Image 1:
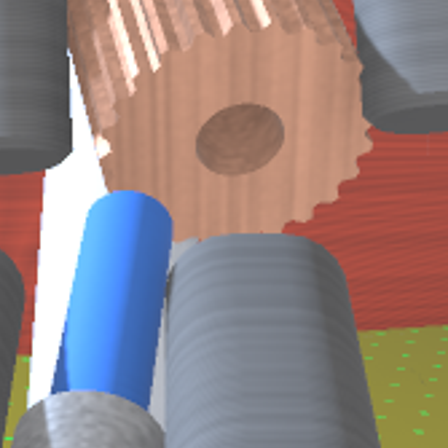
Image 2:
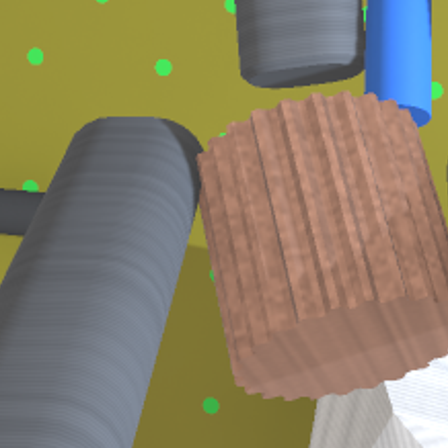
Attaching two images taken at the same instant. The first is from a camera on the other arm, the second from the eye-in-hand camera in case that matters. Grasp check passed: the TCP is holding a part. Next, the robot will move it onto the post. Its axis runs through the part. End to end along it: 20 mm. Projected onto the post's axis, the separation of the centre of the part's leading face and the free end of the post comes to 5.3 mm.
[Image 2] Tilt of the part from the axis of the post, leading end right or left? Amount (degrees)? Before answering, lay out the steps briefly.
Leading end at (306, 154)
20 mm back along its center line: (355, 349)
If it were straight, that would be at (297, 364)
The difference has a component of 57.9 px right
At about 11.4 px/mm, that's 57.9 / 11.4 = 5.1 mm
Its back end leans asin(5.1 / 20) = 15° that way, so its leading end points left
=> Left, 15°
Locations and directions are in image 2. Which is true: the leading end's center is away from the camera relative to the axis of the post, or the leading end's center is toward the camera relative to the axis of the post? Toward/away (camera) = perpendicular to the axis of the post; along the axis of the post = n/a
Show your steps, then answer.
Image 2: leading end at (306, 154), post at (397, 117)
Image 1: leading end at (240, 140), post at (129, 226)
Let g be the gap along the axis, d the offset away from image 2's camera, and s the offset to the right in image 2
s ≈ -8.7 mm
In image 2 it looks 3.6 mm out along the axis: 0.92 g + 0.38 d + 0.01 s = 3.6
In image 1 it looks 7.8 mm out along the axis: 0.6 g - 0.75 d - 0.27 s = 7.8
Solving: g = 5.3 mm, d = -3.1 mm
=> Toward
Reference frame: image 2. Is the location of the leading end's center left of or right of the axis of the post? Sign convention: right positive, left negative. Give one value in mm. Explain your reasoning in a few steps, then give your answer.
Leading end at (306, 154), post at (397, 117)
Gap along the axis ≈ 5.3 mm
Pushed straight on, it lands at (308, 103)
Its miss has a component of 89.3 px left
Scale that way ≈ 10.29 px/mm
Offset = 89.3 / 10.29 = 8.7 mm
=> -8.7
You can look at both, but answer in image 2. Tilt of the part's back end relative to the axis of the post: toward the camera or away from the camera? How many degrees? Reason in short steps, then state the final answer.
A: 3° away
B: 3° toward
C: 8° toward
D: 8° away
If it were straight, the part would be seen about 69° from end-on
It's seen about 61° from end-on
Its back end leans 69 - 61 = 8° toward the camera, so its leading end points away from the camera
=> C
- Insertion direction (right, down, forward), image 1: [-0.09, 0.58, -0.81]
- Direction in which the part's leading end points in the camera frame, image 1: [0.19, 0.64, -0.74]
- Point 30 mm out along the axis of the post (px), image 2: (393, 426)
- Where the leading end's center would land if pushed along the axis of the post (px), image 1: (236, 180)
